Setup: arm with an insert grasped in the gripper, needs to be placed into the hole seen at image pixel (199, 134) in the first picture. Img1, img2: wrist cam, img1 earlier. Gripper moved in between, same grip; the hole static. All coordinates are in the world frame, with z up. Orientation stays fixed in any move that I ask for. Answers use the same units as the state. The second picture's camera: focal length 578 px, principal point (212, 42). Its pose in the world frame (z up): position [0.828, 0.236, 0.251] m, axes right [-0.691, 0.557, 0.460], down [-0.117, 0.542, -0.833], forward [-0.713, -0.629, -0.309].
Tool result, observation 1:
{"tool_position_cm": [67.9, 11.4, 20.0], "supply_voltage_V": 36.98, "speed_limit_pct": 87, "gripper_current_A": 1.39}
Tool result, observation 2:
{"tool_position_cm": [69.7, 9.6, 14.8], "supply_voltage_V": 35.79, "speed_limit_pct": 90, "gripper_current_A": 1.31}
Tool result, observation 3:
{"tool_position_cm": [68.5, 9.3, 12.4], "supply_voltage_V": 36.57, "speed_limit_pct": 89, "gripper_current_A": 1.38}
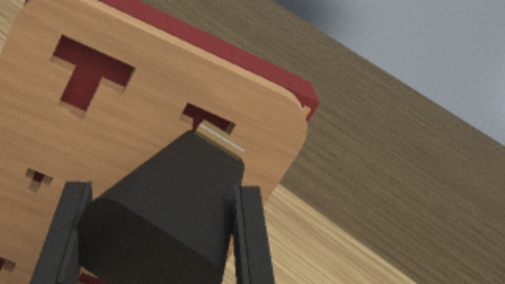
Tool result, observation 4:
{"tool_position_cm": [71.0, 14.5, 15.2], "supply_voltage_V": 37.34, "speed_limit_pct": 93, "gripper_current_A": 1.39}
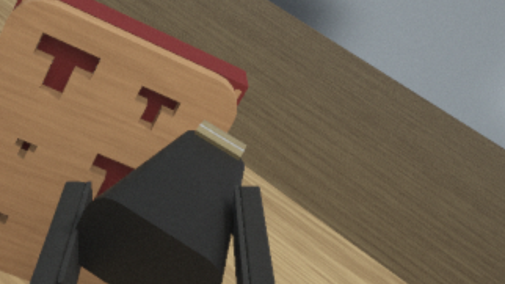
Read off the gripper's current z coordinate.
15.2 cm
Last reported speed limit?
93%
